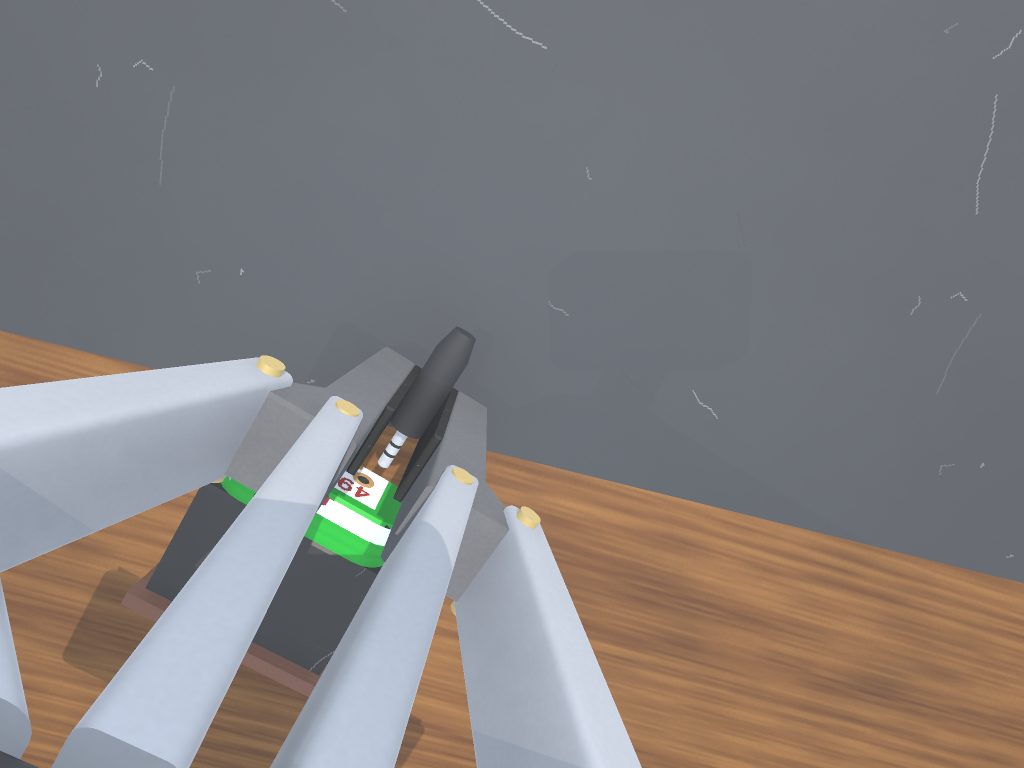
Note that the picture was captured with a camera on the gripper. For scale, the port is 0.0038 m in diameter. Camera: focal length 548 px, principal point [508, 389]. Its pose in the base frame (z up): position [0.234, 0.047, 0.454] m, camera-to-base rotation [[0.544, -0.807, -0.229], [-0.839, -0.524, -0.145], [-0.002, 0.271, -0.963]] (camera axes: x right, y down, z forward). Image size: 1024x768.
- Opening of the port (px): [363, 480]
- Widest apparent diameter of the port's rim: 13 px
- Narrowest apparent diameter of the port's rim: 6 px
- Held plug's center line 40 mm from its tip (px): [452, 354]
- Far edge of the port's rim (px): [365, 477]
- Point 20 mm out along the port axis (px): [396, 427]
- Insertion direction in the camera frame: [-0.54, 0.81, 0.23]
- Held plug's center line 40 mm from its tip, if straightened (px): [452, 354]
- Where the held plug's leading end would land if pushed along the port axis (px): [370, 484]
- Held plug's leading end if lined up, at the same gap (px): [375, 460]

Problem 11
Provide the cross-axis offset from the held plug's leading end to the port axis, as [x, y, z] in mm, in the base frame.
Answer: [0.0, 2.4, -0.5]

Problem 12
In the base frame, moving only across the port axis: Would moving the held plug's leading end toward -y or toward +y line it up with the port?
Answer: +y

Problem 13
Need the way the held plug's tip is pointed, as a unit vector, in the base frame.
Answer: [-1.00, 0.00, 0.00]
